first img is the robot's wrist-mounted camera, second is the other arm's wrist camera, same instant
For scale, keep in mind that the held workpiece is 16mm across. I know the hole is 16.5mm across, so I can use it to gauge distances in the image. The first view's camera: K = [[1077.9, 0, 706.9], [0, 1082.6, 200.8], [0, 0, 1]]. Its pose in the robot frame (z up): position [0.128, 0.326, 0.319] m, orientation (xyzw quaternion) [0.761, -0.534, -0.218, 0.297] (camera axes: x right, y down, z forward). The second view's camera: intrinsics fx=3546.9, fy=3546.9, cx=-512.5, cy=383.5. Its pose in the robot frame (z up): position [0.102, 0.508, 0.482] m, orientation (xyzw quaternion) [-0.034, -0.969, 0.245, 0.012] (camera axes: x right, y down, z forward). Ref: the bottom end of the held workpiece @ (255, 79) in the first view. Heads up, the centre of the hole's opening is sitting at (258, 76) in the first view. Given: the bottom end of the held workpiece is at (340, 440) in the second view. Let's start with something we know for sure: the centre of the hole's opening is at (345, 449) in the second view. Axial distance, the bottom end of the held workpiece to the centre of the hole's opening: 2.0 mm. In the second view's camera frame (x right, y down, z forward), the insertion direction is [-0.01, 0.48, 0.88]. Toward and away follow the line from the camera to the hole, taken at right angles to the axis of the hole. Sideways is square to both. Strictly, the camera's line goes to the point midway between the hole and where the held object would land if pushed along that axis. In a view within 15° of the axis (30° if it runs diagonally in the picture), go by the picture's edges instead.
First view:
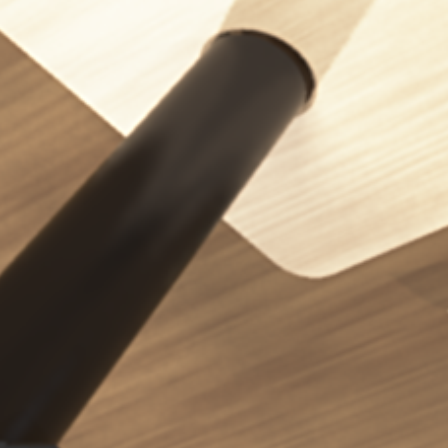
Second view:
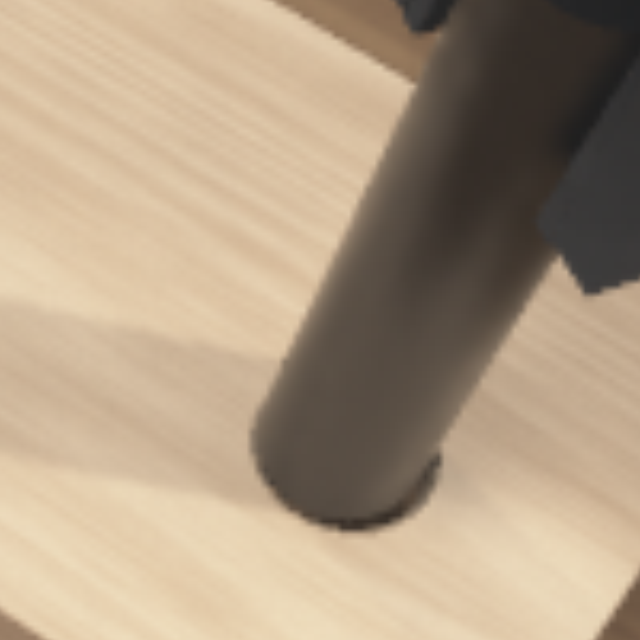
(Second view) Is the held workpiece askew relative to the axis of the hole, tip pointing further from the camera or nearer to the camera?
Further
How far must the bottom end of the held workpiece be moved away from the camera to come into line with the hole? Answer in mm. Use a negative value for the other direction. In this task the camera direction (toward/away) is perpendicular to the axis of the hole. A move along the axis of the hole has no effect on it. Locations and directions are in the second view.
+1
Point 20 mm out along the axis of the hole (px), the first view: (214, 160)
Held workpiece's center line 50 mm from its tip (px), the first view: (70, 305)
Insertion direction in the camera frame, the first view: [0.01, -0.69, 0.73]
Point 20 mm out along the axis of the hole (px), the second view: (394, 347)
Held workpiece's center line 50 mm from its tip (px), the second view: (459, 223)
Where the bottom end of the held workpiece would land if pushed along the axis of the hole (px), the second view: (335, 450)
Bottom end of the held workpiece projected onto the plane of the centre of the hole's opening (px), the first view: (259, 71)
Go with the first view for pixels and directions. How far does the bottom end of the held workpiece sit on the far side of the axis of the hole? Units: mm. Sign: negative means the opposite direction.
-1
